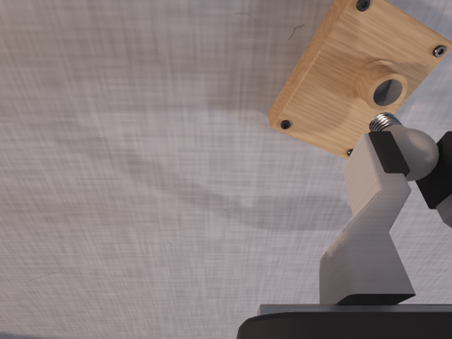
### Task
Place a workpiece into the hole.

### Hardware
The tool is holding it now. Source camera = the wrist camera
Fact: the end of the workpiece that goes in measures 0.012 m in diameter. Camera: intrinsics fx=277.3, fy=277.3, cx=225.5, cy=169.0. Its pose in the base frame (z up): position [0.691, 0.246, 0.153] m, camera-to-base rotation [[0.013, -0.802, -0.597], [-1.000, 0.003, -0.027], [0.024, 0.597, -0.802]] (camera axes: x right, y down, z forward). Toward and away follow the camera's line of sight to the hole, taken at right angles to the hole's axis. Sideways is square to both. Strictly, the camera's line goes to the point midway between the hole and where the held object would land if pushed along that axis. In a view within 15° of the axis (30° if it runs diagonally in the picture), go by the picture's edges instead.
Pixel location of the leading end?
[381, 123]

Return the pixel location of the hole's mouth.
[387, 93]

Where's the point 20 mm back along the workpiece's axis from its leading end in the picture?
[399, 147]

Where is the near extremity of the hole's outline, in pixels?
[379, 85]

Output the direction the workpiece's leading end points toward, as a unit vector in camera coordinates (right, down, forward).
[0.06, -0.64, 0.77]

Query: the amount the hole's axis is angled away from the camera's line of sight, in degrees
37

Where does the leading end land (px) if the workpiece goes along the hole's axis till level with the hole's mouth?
[378, 119]

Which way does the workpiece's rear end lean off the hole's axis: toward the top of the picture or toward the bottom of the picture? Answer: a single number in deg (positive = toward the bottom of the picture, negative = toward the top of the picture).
5

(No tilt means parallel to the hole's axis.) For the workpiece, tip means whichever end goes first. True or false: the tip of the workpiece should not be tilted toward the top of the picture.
True

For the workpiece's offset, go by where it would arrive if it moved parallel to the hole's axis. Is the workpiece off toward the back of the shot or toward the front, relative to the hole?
Toward the back

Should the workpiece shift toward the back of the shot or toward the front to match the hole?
Toward the front

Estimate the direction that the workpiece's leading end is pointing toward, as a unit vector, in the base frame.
[0.05, -0.08, -1.00]

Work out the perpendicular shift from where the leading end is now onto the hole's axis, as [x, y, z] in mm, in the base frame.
[13.1, 0.2, 0.0]

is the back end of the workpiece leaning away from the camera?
no

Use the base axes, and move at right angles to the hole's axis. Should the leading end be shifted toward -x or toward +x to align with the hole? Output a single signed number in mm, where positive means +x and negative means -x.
13
